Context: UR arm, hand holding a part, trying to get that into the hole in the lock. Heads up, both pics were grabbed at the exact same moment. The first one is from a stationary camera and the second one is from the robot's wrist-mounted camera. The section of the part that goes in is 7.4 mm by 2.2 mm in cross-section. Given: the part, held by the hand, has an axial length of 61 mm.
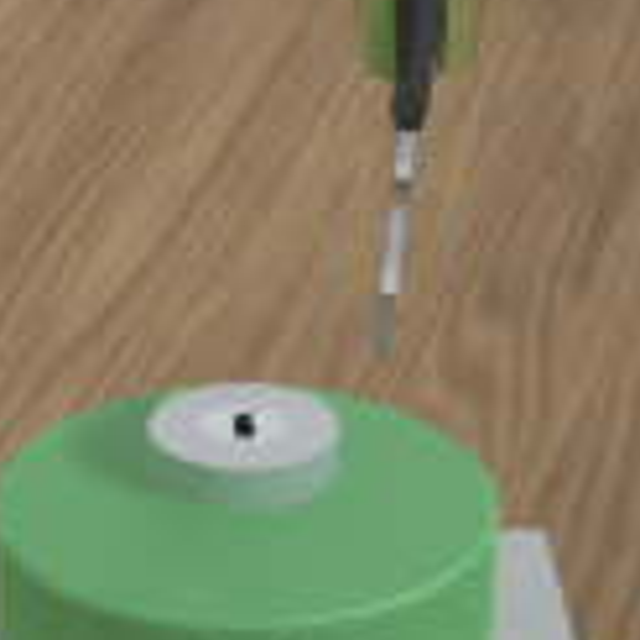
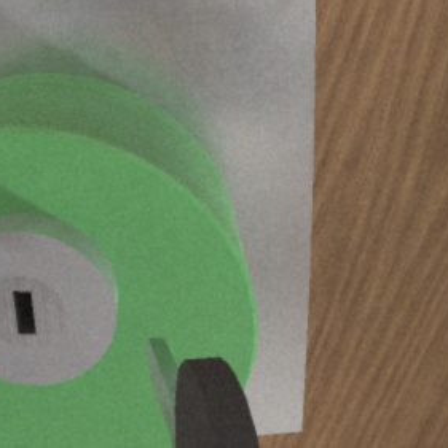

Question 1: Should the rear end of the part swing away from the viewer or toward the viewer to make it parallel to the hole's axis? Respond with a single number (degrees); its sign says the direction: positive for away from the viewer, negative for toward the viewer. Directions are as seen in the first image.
-17

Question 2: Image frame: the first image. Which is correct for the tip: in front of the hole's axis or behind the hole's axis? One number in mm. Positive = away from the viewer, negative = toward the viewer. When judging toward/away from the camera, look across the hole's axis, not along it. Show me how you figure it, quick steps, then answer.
The first image: tip at [379, 356], hole at [243, 425]
The second image: tip at [154, 355], hole at [24, 313]
Let g be the gap along the axis, d the offset away from the first image's camera, and s the offset to the right in the first image
s ≈ 20.4 mm
In the first image it looks 10.3 mm out along the axis: 0.89 g + 0.45 d - 0.01 s = 10.3
In the second image it looks 1.1 mm out along the axis: 0.54 g - 0.82 d - 0.21 s = 1.1
Solving: g = 11.3 mm, d = 0.9 mm
Answer: 0.9

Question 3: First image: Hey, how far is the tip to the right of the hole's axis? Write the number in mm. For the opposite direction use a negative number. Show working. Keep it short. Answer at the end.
Tip at [379, 356], hole at [243, 425]
Gap along the axis ≈ 11.4 mm
Pushed straight in, it lands at [378, 424]
Its miss has a component of 134.0 px to the right
Scale that way ≈ 6.58 px/mm
Offset = 134.0 / 6.58 = 20.4 mm
Answer: 20.4
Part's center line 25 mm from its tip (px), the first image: [399, 188]
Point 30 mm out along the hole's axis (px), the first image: [244, 241]
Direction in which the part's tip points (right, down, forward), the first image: [-0.10, 0.96, 0.26]
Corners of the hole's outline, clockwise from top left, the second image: [12, 290], [31, 291], [36, 334], [18, 334]
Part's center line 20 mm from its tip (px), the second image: [173, 405]
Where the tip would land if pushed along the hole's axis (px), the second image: [154, 315]

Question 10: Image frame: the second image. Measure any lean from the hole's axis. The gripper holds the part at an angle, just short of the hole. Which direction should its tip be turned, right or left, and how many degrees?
Right, 4 degrees

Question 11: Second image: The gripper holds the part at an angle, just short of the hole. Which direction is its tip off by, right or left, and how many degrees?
Left, 4 degrees
